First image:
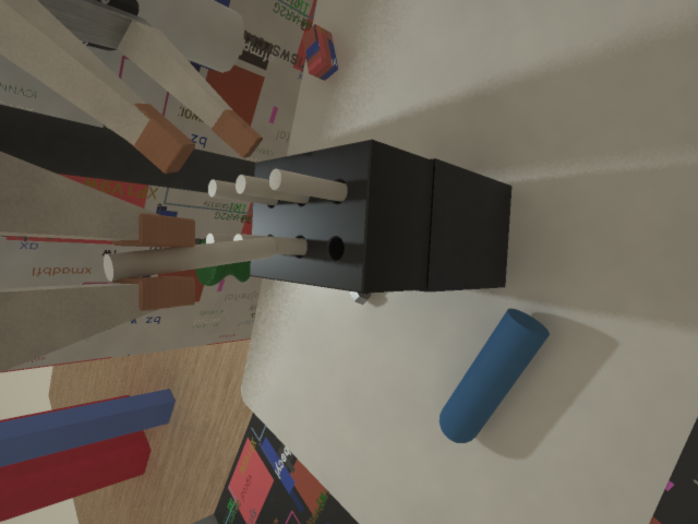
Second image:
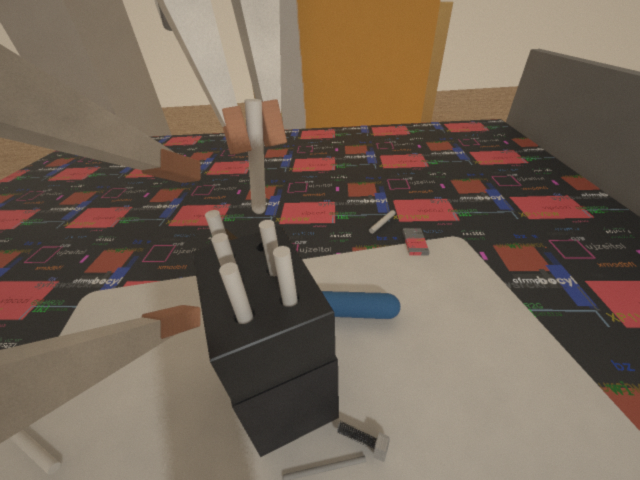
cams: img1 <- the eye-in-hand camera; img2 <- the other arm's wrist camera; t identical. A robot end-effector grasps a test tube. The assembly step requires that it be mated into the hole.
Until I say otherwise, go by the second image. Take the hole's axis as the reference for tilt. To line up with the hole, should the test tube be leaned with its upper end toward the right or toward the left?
Its upper end should be leaned toward the left.
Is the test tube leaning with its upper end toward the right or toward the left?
Its upper end is leaning toward the right.
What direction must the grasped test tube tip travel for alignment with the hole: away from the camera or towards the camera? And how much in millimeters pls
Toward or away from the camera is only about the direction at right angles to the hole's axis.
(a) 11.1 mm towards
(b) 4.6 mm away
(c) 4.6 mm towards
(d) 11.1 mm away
b
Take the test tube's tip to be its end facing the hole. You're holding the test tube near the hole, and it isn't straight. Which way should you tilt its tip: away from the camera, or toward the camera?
away
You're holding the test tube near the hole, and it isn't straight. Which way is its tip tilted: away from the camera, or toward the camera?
toward
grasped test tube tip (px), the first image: (275, 246)
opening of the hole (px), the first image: (335, 248)
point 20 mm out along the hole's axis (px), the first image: (301, 246)
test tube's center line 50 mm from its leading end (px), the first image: (154, 261)
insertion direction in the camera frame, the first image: [0.70, 0.02, 0.71]
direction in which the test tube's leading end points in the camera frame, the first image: [0.68, -0.13, 0.72]
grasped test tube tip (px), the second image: (259, 213)
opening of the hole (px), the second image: (264, 245)
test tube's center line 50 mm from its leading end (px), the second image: (254, 129)
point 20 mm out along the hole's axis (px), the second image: (259, 222)
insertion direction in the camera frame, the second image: [0.07, 0.77, 0.63]
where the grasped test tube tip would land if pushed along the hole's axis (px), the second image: (266, 249)
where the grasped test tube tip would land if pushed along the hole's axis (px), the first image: (328, 249)
